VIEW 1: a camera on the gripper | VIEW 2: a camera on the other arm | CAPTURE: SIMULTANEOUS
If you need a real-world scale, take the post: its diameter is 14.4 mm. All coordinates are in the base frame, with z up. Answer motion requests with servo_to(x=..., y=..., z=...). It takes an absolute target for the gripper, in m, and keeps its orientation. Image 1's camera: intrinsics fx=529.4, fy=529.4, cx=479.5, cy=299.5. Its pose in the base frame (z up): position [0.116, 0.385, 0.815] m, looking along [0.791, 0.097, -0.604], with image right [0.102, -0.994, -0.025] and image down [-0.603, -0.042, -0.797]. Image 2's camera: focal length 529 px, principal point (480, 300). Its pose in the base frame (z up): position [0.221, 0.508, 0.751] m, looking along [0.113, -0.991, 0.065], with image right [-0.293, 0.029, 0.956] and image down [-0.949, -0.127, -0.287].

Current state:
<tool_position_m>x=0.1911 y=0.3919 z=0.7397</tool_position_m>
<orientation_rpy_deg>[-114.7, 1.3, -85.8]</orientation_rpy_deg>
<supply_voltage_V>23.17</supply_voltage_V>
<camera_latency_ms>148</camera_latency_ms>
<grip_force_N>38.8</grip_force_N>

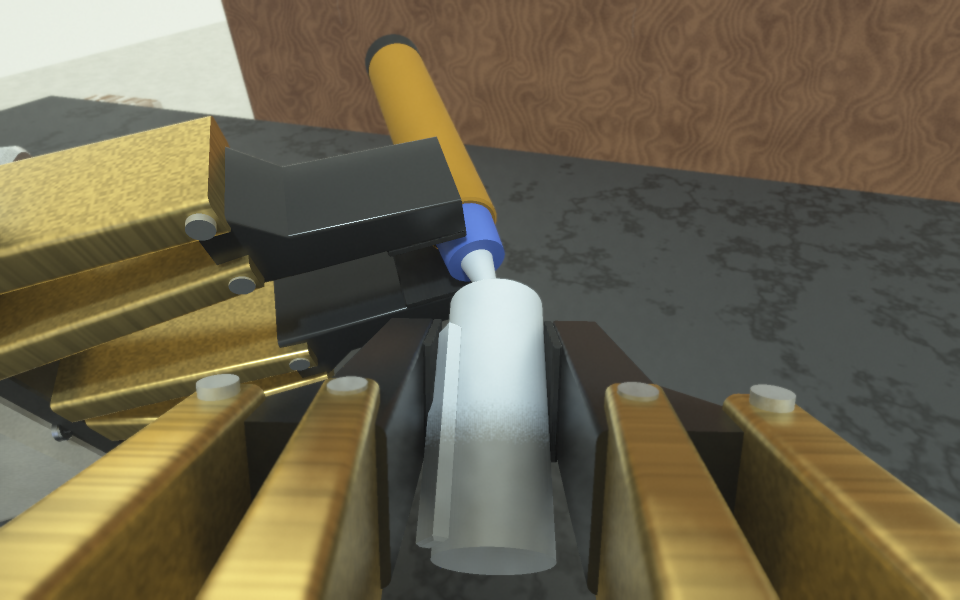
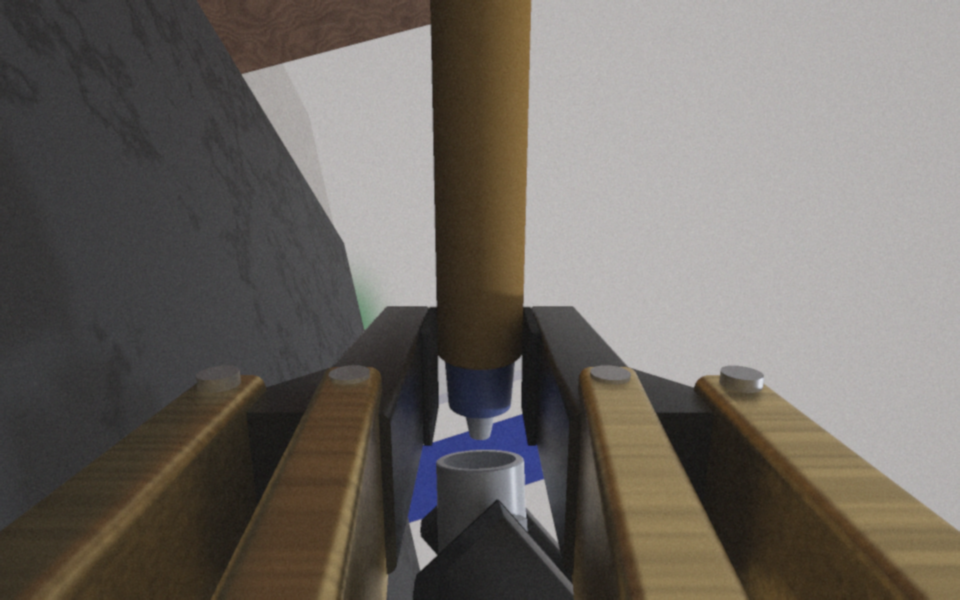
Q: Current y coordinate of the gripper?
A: 0.3919 m
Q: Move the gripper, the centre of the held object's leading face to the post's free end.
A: servo_to(x=0.1963, y=0.3942, z=0.7412)
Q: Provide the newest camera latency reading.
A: 148 ms
